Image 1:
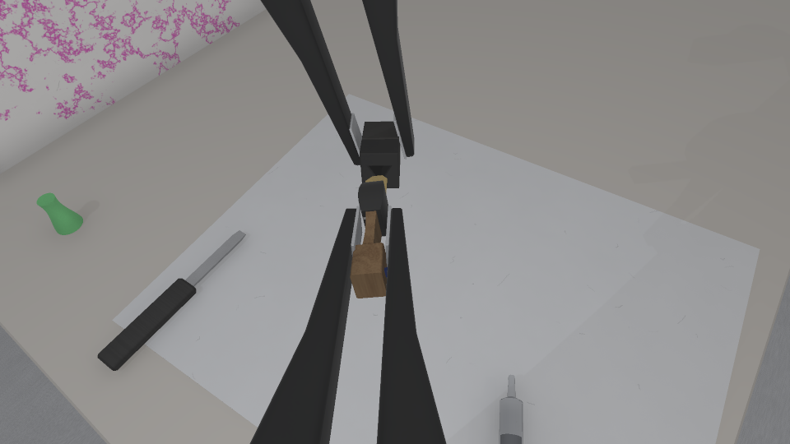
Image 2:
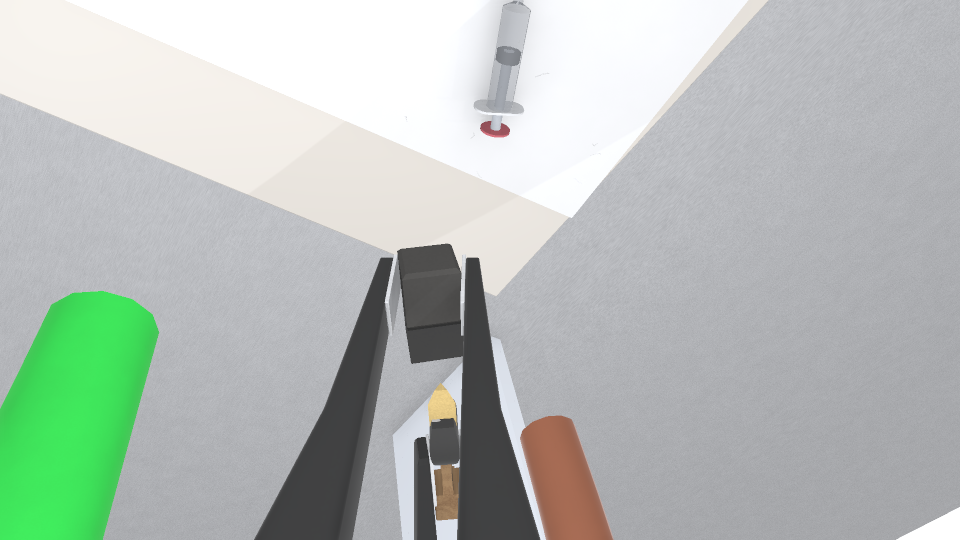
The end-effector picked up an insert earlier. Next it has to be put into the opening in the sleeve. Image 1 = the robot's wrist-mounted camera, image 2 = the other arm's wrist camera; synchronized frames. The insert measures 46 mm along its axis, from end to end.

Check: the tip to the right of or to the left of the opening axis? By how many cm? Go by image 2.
0.06 cm right
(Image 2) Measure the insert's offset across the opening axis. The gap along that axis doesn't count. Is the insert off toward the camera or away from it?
toward
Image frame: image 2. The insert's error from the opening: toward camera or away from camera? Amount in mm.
Toward camera, 4.4 mm.
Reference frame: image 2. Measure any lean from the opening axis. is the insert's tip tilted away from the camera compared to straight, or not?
no
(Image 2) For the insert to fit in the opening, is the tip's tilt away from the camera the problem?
No
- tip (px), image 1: (377, 178)
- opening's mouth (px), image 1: (379, 171)
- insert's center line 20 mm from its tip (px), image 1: (374, 218)
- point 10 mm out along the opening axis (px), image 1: (378, 188)
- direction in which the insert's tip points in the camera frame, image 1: [0.02, -0.66, 0.75]
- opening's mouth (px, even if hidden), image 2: (434, 343)
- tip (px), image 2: (440, 387)
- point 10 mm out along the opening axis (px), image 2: (437, 375)
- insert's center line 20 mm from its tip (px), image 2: (444, 443)
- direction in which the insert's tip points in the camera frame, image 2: [-0.02, -0.85, -0.52]
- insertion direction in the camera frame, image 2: [-0.03, -0.88, -0.48]
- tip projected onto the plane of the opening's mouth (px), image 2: (437, 353)
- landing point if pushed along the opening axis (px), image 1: (379, 160)
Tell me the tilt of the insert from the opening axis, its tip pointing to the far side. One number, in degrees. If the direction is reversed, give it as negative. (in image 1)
-3
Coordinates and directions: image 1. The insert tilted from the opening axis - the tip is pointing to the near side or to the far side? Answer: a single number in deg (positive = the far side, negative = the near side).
-3
